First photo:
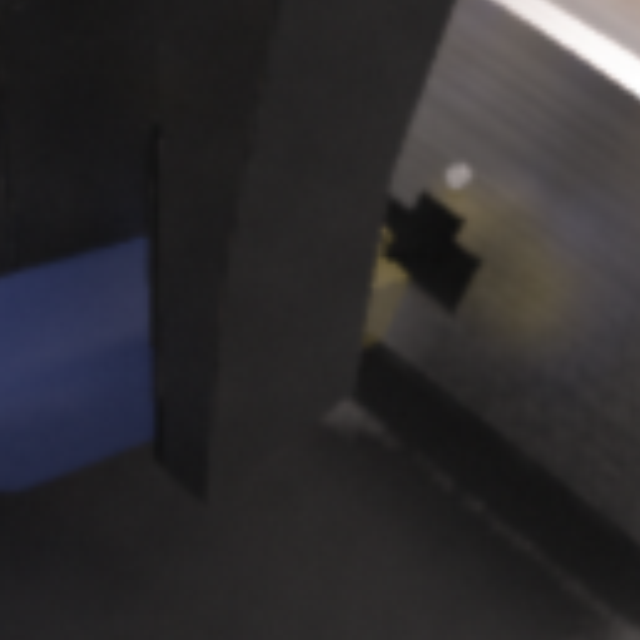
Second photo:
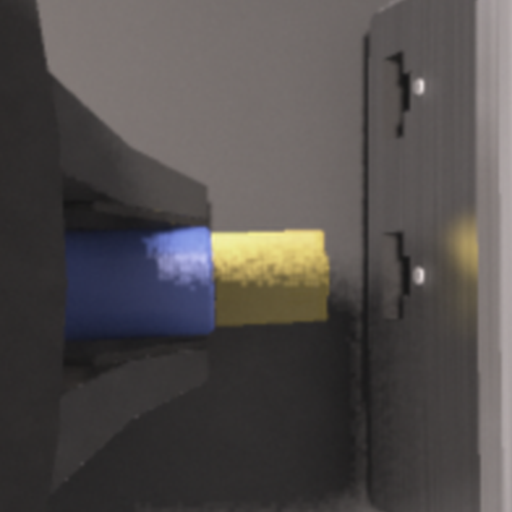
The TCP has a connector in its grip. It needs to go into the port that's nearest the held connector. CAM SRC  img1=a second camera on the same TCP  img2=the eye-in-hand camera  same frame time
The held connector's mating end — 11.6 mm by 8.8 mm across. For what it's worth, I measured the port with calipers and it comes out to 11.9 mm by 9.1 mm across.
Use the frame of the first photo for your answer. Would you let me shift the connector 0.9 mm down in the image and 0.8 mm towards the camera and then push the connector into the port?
No. That move goes the wrong way. Tilt the connector's rear end 9° up in the image and 4° towards the camera, pivoting on its tip. Move the connector 0.9 mm up in the image and 0.8 mm towards the camera. Then guide it straight in.
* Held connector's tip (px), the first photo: (347,271)
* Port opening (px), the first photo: (416,257)
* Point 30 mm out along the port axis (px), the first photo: (214,267)
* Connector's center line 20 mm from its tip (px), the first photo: (198,319)
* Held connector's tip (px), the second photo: (320,275)
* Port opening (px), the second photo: (392,275)
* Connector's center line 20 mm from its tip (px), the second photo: (171,281)
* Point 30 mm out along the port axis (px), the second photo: (177,277)
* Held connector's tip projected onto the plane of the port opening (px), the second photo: (389,274)
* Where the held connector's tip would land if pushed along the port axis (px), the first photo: (408,267)
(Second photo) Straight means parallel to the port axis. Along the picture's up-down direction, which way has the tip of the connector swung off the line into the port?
Upward
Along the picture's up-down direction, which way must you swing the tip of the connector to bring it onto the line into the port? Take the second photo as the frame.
Downward
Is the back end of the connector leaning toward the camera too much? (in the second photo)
No
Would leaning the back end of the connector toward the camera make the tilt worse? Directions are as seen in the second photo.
No
